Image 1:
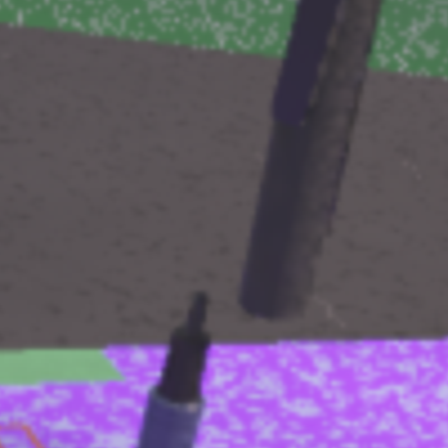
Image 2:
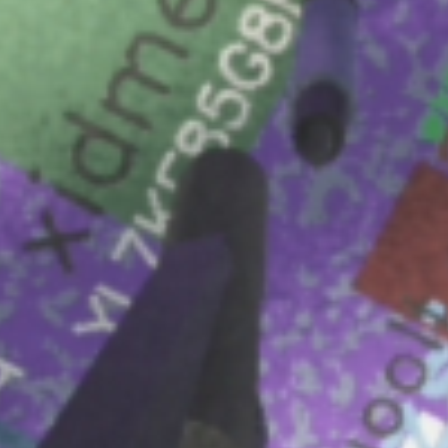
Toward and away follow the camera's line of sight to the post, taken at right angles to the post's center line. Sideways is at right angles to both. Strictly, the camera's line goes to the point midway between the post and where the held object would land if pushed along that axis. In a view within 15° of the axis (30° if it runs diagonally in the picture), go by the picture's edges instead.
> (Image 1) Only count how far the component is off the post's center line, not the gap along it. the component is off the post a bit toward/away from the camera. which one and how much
toward, 2 mm

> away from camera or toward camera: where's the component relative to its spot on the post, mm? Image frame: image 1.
toward camera, 2 mm

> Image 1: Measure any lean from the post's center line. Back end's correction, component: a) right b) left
a

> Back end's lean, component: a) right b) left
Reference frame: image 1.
b

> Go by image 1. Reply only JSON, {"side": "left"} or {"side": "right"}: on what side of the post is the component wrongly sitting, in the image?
{"side": "right"}

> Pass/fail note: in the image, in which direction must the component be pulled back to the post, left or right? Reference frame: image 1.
Left
